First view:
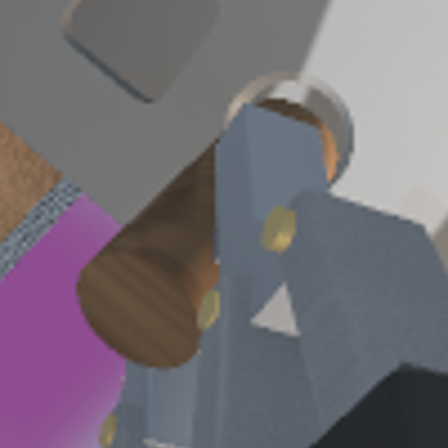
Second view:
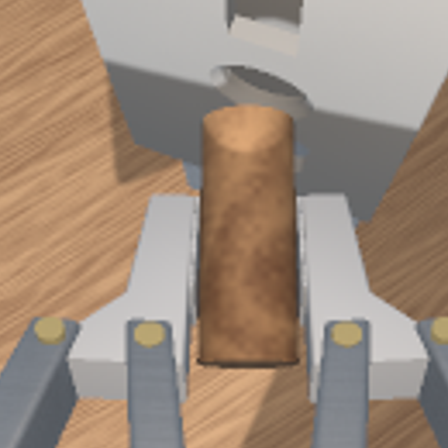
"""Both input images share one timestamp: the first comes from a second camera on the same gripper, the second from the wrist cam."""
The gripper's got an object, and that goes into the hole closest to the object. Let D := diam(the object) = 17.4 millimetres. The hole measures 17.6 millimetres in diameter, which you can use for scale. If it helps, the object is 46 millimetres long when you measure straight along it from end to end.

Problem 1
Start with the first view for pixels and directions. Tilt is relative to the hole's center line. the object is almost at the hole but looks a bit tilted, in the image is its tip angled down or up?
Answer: its tip is angled up.
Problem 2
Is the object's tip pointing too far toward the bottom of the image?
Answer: No
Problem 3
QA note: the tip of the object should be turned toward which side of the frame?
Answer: Left
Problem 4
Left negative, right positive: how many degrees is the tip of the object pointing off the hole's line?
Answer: 10°
